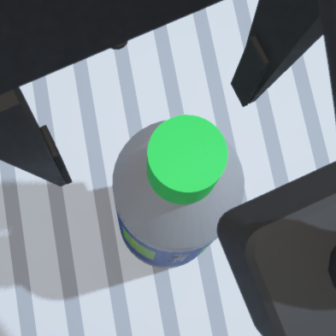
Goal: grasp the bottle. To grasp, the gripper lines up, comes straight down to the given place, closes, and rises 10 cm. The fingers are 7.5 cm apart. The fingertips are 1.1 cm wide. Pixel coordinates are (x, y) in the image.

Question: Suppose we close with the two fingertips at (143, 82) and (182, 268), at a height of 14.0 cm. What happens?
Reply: It's held firmly, and lifts cleanly.
